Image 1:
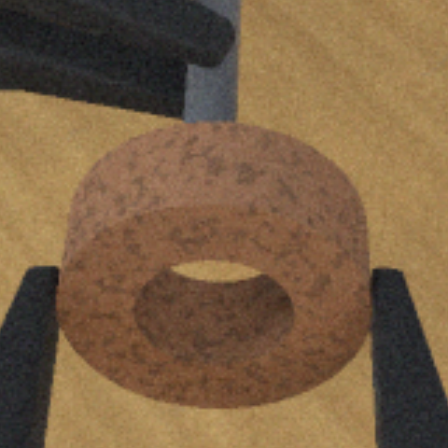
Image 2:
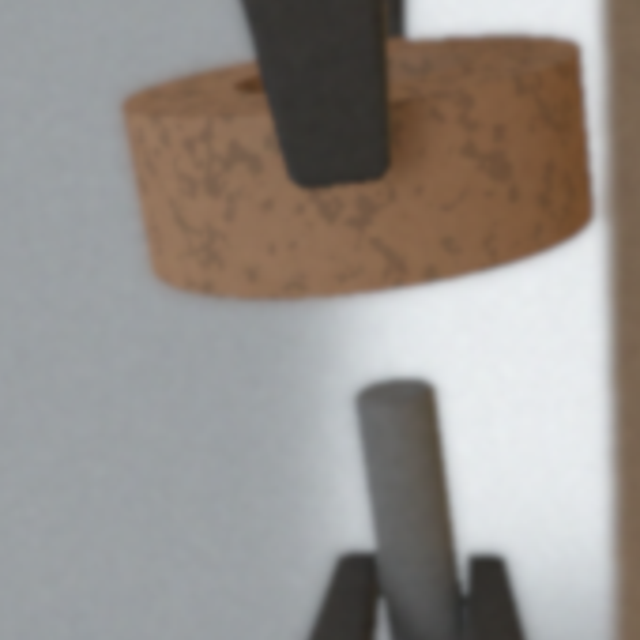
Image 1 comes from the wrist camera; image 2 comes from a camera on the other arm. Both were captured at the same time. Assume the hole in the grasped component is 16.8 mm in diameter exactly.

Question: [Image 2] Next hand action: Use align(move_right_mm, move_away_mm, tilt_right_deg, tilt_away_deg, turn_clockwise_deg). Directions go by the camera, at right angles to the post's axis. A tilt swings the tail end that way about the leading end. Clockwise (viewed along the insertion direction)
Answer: align(-0.1, -1.6, 0, 0, 0)
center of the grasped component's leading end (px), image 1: (218, 231)
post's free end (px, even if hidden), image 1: (207, 163)
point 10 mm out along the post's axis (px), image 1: (204, 225)
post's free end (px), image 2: (394, 387)
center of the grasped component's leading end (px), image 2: (375, 239)
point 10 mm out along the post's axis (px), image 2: (376, 256)
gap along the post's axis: 10.9 mm
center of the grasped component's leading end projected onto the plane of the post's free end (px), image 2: (394, 381)
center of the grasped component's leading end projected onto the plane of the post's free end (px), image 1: (221, 163)
